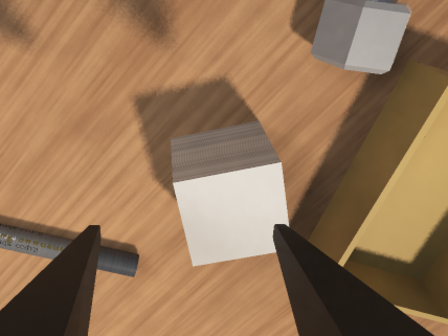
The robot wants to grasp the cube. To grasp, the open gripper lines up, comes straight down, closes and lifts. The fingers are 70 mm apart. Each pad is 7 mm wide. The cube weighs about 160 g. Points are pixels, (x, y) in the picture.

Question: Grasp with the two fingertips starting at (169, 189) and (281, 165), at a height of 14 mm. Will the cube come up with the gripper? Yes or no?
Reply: Yes
